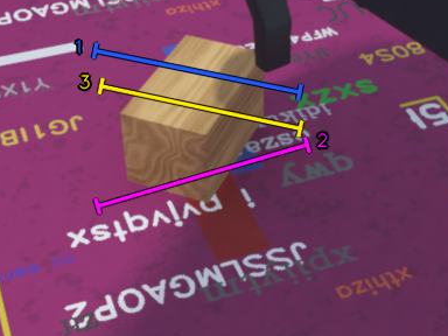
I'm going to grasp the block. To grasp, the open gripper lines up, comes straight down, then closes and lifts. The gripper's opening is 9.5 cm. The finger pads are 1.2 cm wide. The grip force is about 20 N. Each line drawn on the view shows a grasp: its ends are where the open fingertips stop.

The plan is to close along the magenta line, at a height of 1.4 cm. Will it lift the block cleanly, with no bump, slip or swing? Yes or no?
No
